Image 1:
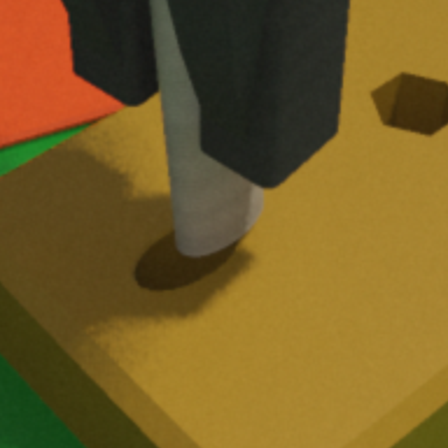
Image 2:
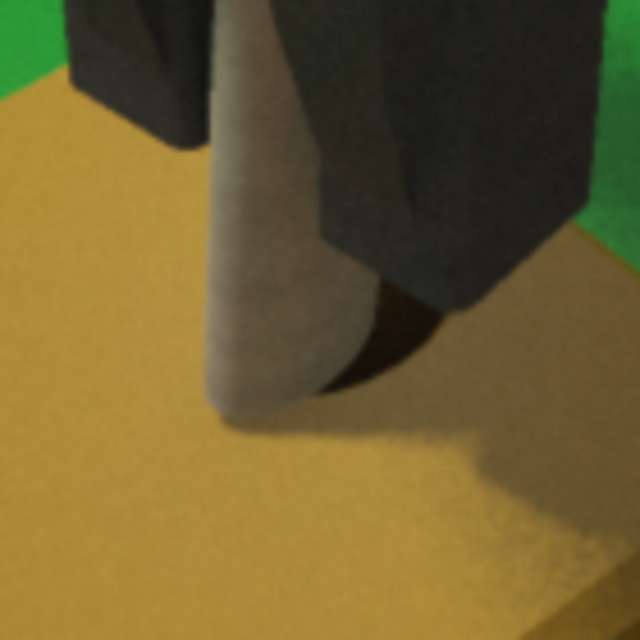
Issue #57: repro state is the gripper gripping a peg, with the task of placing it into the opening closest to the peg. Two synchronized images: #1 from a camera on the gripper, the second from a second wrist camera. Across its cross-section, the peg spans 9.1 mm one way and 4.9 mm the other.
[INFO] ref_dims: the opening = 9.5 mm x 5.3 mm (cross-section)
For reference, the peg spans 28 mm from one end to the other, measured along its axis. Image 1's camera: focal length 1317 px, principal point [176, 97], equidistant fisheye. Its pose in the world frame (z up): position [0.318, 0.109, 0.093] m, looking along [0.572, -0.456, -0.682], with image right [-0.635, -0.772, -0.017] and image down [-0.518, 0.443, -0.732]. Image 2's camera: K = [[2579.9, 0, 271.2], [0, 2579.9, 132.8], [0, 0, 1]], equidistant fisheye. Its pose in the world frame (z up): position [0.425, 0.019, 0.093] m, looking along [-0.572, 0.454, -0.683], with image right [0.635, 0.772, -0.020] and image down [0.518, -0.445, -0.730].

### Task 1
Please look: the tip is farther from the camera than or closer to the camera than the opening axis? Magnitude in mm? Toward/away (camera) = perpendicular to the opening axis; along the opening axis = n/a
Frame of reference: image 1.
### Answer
2.2 mm farther
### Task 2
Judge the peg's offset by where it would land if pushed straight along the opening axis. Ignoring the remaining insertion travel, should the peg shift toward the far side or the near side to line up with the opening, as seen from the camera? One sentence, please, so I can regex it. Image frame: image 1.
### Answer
It should shift toward the near side.
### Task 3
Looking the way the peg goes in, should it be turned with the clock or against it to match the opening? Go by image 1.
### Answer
With it
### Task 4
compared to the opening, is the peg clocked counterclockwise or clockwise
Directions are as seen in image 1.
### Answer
counterclockwise
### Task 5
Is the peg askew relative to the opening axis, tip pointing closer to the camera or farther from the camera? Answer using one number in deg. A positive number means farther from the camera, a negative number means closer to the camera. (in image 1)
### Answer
-3
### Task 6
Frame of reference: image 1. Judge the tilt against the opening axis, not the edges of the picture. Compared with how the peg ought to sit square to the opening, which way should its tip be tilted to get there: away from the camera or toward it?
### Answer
Away from the camera
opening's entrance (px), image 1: [186, 252]
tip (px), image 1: [220, 220]
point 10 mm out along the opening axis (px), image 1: [184, 163]
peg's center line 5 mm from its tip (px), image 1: [217, 174]
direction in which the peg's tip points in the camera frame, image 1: [0.08, 0.77, 0.63]
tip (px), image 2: [290, 344]
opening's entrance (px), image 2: [355, 325]
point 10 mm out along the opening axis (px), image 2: [356, 149]
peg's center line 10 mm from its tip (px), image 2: [301, 178]
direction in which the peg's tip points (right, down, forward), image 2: [-0.04, 0.69, 0.73]
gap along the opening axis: 1.3 mm
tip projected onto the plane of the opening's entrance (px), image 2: [290, 365]
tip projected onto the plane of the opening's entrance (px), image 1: [220, 230]
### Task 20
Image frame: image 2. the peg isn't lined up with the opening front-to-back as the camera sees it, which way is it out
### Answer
forward, toward the camera
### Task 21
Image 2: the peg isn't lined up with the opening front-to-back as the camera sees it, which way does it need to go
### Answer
back, away from the camera
